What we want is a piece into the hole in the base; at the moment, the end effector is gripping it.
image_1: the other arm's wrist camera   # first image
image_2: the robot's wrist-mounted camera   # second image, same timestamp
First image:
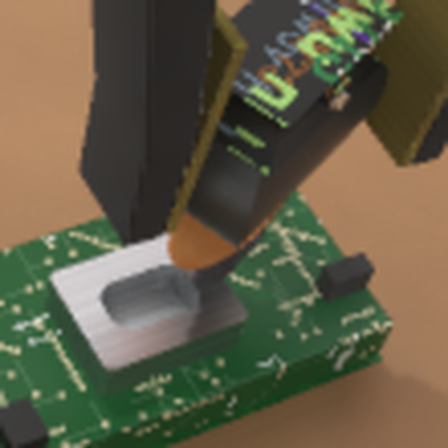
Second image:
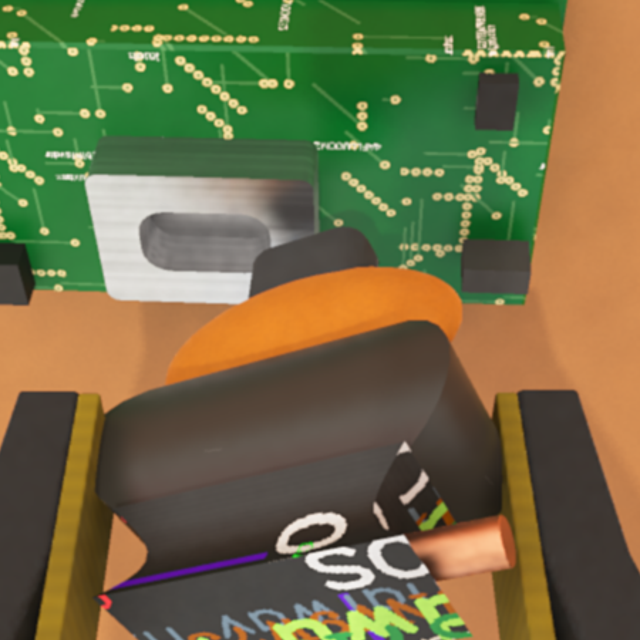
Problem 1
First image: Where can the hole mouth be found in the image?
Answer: (149, 296)
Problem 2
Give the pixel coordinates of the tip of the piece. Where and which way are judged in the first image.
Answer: (222, 248)
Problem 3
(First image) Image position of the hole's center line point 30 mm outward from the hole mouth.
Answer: (182, 187)
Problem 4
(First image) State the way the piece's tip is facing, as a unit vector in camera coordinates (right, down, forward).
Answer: [-0.14, 0.52, 0.84]
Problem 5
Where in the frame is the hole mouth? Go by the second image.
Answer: (205, 243)
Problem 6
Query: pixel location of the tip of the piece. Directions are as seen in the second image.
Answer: (315, 260)
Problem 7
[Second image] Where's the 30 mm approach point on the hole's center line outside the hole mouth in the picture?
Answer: (172, 414)
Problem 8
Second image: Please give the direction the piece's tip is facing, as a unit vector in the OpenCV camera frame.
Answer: [0.07, -0.73, 0.68]
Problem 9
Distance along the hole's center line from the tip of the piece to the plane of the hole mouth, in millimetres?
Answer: 5 mm
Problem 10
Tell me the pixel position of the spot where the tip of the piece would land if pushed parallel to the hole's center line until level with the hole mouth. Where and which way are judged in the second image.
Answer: (317, 237)
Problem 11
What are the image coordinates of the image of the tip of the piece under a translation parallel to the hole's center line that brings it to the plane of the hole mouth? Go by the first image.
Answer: (216, 263)
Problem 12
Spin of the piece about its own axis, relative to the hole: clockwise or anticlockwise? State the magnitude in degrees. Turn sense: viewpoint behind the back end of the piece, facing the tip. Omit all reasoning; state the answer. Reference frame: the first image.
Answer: 24° anticlockwise
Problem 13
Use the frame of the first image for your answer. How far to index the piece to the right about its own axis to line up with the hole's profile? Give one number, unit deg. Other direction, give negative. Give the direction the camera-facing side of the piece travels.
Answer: -24
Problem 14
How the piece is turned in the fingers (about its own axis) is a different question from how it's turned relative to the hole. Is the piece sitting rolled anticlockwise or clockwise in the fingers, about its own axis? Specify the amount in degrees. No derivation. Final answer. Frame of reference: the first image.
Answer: 25° anticlockwise
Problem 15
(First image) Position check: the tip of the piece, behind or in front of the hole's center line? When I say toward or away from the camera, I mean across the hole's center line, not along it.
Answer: behind
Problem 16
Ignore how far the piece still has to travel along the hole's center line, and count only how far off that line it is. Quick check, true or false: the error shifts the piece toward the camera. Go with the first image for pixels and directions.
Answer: False
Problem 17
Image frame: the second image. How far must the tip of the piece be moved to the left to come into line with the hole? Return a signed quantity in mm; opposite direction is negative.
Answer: 15
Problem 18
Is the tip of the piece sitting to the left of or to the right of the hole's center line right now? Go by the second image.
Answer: right
